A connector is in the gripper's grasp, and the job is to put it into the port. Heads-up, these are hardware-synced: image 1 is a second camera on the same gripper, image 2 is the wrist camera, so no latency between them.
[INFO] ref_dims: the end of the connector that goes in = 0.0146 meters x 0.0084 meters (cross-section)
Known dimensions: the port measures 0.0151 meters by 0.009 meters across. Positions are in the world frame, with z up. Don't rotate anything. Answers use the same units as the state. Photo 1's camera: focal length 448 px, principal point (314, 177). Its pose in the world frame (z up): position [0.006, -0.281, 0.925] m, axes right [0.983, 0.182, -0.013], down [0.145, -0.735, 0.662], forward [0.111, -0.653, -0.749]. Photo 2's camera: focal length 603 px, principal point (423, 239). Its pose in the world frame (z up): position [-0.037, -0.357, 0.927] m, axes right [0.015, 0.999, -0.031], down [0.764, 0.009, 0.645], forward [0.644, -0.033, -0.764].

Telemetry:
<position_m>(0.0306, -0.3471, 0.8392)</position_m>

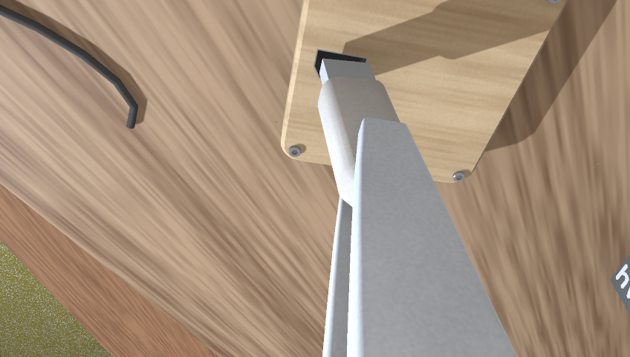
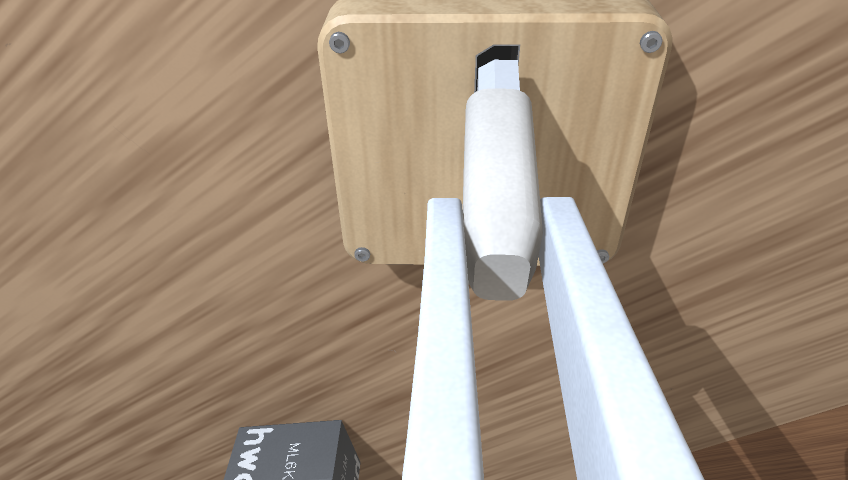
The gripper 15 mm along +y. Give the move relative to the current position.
(0.0000, 0.0150, 0.0000)
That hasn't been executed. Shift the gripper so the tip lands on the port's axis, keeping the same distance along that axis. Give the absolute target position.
(0.0296, -0.3470, 0.8392)
